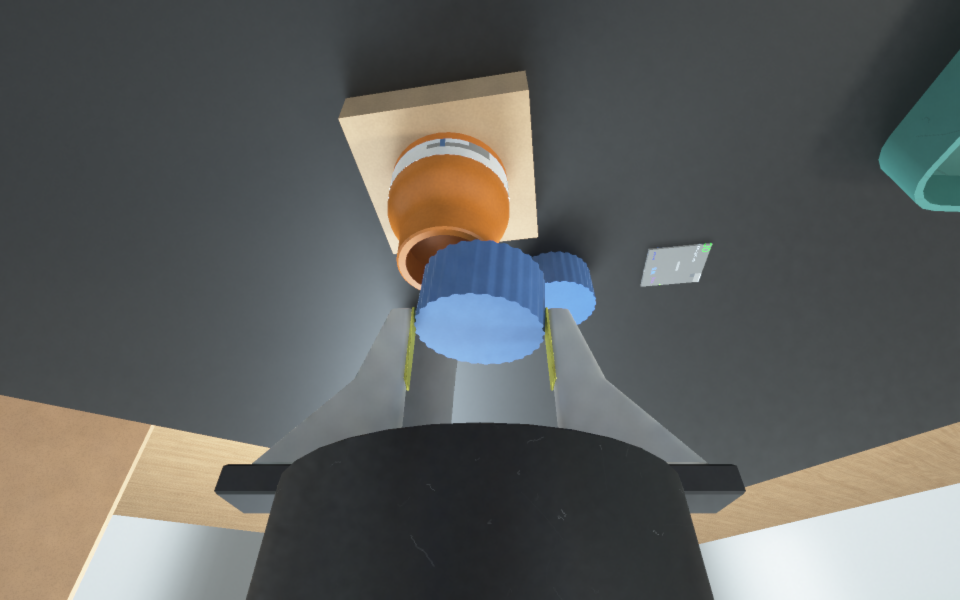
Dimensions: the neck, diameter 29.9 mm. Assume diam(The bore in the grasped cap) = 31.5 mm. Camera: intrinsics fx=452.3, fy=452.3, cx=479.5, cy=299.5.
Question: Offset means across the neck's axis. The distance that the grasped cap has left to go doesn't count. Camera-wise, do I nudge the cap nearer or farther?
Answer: nearer
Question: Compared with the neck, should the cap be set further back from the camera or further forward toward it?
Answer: Further forward
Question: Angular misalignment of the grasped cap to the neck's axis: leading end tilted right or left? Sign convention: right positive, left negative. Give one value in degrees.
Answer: +5
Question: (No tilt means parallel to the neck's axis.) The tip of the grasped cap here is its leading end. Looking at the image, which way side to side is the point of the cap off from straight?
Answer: Right
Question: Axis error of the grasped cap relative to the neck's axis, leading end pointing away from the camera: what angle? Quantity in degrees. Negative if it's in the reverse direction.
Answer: -4
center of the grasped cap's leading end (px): [483, 281]
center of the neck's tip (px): [446, 265]
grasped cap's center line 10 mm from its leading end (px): [481, 308]
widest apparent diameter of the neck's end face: 95 px
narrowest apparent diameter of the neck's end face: 67 px
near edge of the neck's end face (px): [445, 229]
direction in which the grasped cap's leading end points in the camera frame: [0.08, -0.80, 0.59]
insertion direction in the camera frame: [-0.01, -0.77, 0.64]
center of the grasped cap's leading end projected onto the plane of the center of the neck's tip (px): [483, 273]
